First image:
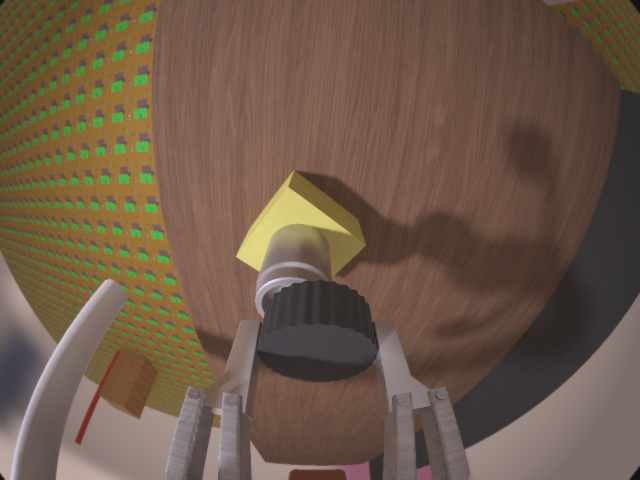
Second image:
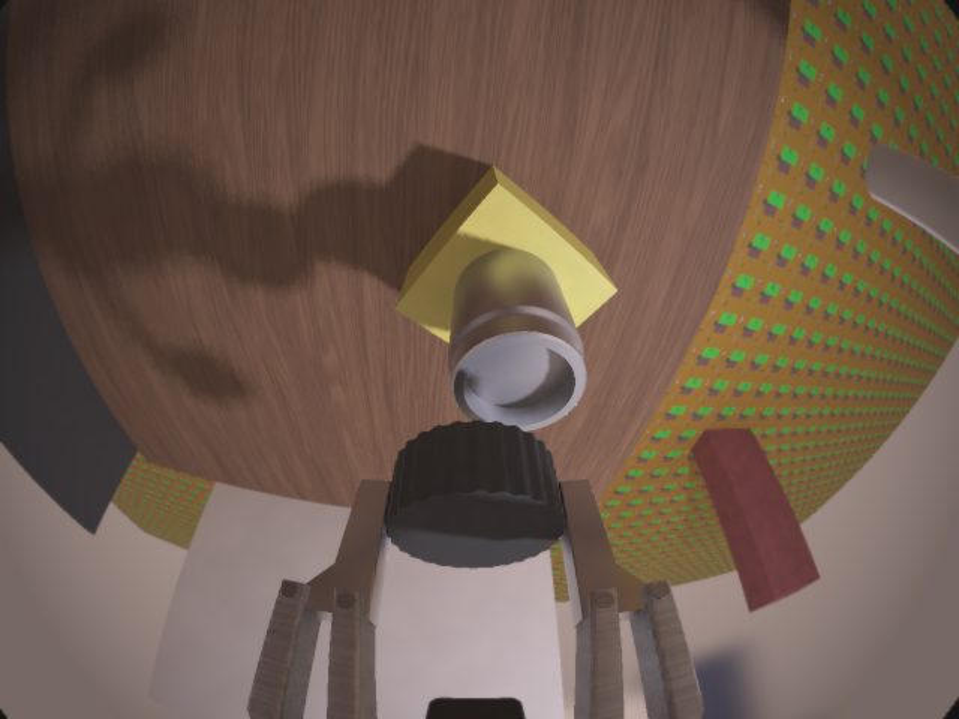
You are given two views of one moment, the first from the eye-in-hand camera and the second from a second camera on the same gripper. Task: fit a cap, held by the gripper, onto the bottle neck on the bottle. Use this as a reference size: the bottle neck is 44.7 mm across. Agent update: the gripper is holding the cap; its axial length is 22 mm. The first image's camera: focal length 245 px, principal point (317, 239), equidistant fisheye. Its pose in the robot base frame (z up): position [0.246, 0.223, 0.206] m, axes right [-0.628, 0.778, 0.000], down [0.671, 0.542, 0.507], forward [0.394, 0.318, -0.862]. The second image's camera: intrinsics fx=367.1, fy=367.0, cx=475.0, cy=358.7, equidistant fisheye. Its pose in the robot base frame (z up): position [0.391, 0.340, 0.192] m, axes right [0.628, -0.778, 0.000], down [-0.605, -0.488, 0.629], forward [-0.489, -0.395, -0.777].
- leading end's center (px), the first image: (318, 318)
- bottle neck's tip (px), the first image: (292, 307)
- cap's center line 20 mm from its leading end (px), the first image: (317, 354)
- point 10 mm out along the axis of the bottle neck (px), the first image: (291, 320)
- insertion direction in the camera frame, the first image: [0.00, -0.51, 0.86]
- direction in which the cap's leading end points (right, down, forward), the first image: [0.02, -0.54, 0.84]
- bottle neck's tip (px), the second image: (519, 389)
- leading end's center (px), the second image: (474, 474)
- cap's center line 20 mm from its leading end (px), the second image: (475, 531)
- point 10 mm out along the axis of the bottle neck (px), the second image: (522, 412)
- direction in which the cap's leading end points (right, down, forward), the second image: [-0.02, -0.60, 0.80]
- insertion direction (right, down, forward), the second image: [0.00, -0.63, 0.78]
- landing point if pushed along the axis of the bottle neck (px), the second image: (474, 421)
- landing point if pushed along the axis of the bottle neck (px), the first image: (317, 287)
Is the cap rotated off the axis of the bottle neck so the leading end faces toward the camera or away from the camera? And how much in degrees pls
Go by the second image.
away, 2 degrees
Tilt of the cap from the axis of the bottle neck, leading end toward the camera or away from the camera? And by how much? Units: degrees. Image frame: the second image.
away, 2 degrees
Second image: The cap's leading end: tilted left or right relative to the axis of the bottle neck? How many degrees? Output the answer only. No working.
left, 1 degree
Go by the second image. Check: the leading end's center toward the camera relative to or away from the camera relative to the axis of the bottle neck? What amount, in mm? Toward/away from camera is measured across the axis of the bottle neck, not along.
away, 14.5 mm
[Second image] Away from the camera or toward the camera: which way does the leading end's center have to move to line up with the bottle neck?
toward
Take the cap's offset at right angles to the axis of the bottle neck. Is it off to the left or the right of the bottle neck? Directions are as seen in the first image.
right
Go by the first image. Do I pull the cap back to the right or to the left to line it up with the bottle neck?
left
